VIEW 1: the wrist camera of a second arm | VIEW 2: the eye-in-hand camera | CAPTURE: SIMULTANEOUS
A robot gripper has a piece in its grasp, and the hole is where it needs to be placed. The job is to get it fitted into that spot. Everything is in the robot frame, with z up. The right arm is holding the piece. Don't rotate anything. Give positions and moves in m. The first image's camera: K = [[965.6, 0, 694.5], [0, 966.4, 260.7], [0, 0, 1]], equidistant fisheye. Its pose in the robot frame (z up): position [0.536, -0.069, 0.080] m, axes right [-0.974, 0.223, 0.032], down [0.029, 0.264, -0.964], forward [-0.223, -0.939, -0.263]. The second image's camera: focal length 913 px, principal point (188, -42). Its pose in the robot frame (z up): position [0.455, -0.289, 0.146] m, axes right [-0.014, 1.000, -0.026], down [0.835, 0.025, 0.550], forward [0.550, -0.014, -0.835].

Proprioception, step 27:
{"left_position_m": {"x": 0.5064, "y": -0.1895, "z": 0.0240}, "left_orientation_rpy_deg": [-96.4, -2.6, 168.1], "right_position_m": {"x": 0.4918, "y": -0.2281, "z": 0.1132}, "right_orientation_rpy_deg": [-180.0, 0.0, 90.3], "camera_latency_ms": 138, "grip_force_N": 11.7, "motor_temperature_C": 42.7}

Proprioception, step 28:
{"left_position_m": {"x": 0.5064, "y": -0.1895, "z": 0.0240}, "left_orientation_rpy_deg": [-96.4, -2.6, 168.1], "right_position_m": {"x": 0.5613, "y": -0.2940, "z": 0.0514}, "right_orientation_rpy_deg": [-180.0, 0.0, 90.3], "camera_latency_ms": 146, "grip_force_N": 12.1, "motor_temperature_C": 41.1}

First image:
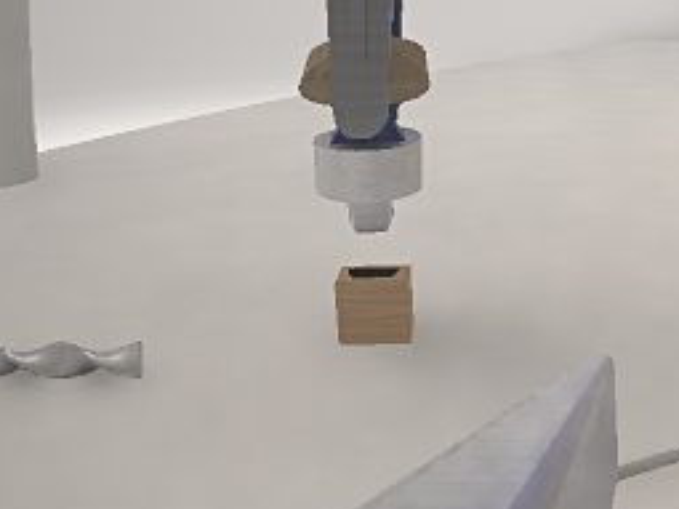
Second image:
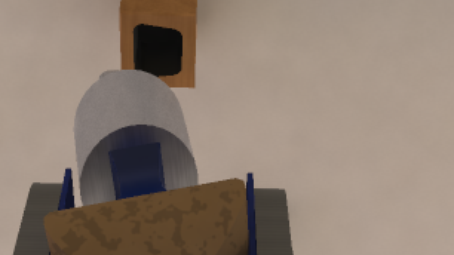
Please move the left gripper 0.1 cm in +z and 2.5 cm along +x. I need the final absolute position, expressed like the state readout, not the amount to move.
{"x": 0.5314, "y": -0.1895, "z": 0.0250}
